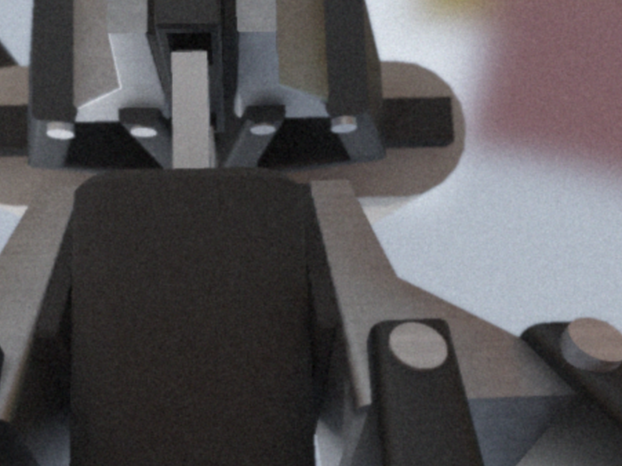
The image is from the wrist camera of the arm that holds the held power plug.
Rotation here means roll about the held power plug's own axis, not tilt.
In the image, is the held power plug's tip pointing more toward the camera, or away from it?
Away

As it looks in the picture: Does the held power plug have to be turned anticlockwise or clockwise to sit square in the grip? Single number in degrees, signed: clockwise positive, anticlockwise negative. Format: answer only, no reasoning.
0
